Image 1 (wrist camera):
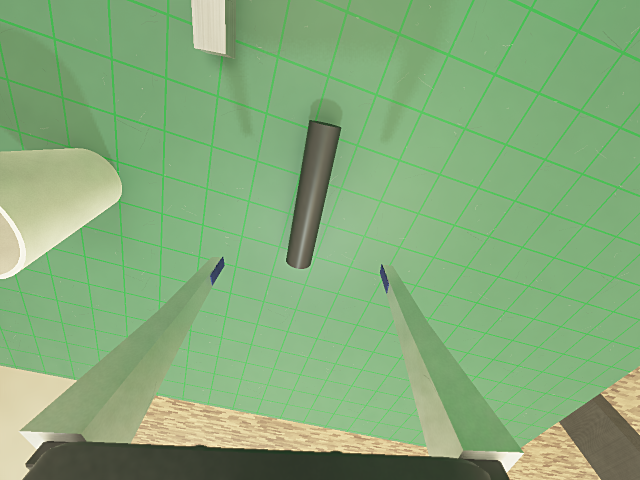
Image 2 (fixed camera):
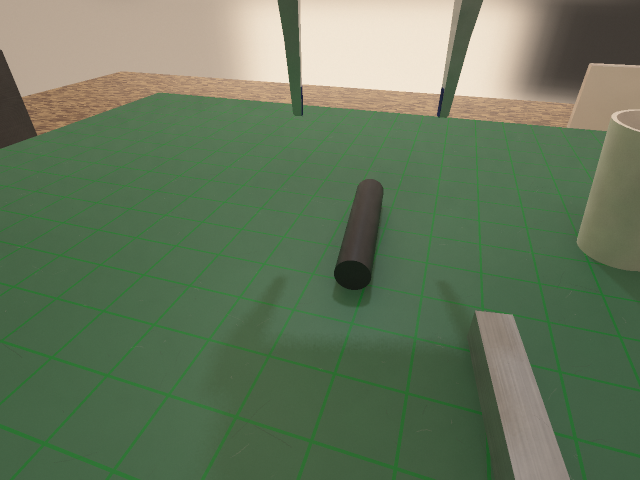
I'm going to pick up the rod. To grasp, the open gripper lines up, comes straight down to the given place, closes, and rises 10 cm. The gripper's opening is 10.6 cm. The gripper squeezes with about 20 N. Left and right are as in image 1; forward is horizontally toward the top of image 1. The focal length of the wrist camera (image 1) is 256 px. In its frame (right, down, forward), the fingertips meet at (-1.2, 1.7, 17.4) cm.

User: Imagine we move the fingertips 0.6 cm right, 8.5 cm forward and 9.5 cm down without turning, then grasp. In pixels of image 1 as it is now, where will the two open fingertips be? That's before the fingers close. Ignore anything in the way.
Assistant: (251, 114) and (377, 121)

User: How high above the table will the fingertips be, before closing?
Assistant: 1.6 cm

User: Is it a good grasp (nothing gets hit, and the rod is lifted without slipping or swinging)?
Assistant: No

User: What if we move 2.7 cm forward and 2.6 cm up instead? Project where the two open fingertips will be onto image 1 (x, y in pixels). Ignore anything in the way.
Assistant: (198, 245) and (395, 254)

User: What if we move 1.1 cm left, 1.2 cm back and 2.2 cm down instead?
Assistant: (222, 258) and (359, 264)

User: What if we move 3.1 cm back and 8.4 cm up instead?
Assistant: (171, 423) and (408, 433)

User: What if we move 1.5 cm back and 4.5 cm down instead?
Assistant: (245, 247) and (368, 252)

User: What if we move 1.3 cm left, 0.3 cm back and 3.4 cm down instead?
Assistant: (223, 240) and (356, 246)

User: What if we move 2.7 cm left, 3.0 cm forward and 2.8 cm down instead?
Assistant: (192, 204) and (339, 211)

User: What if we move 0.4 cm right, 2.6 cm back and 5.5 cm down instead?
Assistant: (254, 251) and (369, 256)

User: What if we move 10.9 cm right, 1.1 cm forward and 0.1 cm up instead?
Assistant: (388, 248) and (551, 256)
